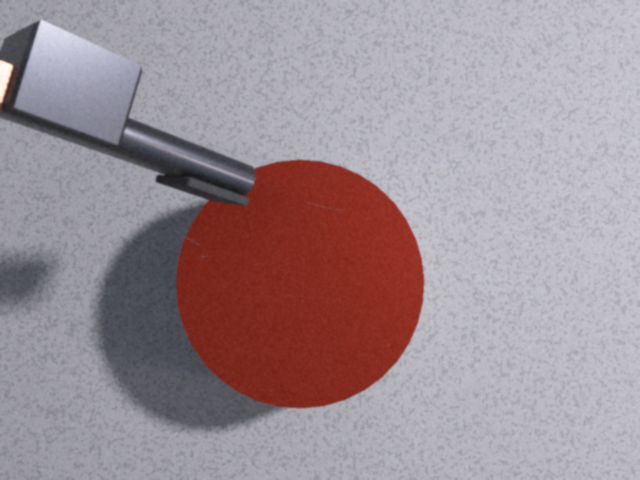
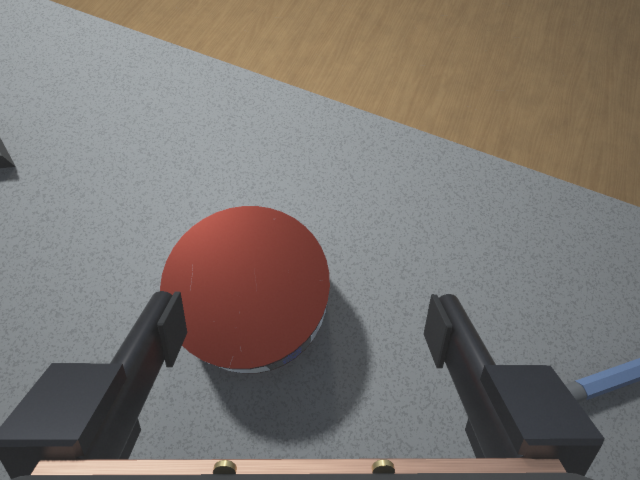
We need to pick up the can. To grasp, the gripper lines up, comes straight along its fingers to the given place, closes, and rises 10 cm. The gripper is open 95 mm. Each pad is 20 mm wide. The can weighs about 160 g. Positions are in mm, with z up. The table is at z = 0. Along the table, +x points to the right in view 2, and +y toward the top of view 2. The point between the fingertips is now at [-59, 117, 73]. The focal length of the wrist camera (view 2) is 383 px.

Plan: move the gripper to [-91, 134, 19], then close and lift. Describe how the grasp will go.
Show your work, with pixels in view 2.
Open fingertips: [157, 301] and [335, 303]
Their height above the table: 19 mm
Way in: clear.
The fingers overlap it by 36 mm from their tips.
Width at the pads: 84 mm
Once gripped, the pads press on it head-on.
Weight: about 160 g
Center of mass: [250, 289]
The pads can hold that.
Answer: It's held firmly, and lifts cleanly.

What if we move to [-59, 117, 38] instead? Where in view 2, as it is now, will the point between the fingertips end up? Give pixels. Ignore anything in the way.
[306, 328]

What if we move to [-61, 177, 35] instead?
[304, 219]

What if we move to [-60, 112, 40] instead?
[305, 339]

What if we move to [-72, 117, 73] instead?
[273, 313]

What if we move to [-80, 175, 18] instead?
[273, 234]

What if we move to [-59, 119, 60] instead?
[306, 315]
